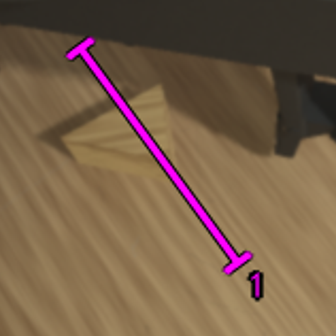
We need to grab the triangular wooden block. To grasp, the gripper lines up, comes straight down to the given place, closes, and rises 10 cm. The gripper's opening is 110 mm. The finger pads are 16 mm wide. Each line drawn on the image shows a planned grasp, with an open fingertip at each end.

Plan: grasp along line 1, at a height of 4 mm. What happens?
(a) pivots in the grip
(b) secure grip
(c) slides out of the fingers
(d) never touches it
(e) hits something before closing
b
